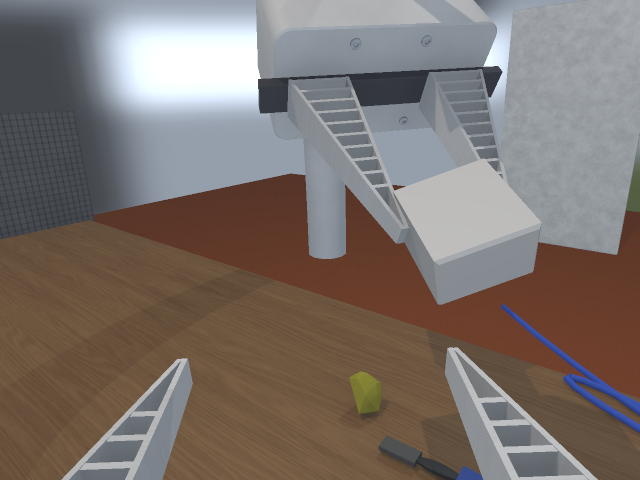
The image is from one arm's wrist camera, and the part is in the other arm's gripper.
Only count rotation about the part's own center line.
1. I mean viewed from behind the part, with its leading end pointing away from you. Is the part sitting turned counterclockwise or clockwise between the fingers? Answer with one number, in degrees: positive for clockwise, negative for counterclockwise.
18
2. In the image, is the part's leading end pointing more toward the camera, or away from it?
Toward
